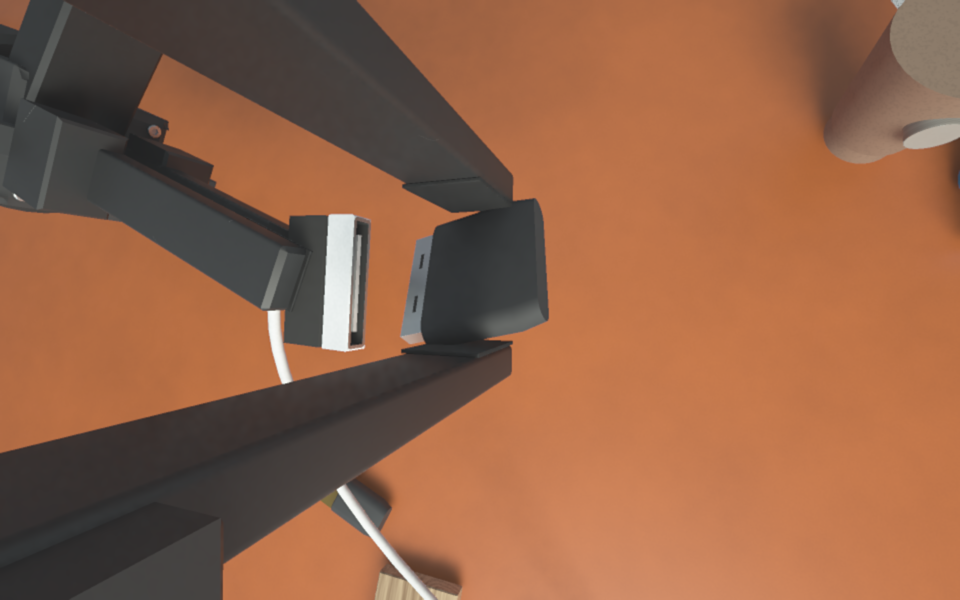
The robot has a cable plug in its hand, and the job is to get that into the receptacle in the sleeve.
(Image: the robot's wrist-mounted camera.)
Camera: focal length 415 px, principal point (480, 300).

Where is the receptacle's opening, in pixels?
(359, 283)

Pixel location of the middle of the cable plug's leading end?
(412, 289)

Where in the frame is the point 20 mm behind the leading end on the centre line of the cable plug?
(475, 272)

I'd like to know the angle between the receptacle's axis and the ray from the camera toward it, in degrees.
51

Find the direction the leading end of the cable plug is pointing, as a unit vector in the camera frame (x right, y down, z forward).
[-0.90, 0.21, 0.39]

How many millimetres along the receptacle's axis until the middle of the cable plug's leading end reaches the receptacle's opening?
11.4 mm

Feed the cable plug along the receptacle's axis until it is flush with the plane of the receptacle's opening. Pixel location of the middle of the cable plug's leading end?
(379, 286)

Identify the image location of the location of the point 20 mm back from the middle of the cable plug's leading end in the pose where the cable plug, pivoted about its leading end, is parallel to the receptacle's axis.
(477, 292)

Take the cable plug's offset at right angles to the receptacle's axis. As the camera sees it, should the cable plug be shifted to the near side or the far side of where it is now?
the near side

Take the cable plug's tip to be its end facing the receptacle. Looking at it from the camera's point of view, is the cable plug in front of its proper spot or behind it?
behind

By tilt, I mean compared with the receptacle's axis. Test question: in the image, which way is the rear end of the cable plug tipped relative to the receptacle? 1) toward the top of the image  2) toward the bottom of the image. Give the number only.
1

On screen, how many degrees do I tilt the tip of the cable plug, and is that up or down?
16°, up

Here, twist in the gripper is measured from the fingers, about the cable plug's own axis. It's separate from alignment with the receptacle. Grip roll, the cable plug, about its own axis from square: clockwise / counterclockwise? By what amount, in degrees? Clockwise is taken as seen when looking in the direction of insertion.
31 deg clockwise

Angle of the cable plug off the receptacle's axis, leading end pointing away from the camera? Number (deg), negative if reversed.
1

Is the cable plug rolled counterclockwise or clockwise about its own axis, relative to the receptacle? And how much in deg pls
31 deg clockwise

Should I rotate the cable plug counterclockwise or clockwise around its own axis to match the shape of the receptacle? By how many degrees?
31 deg counterclockwise
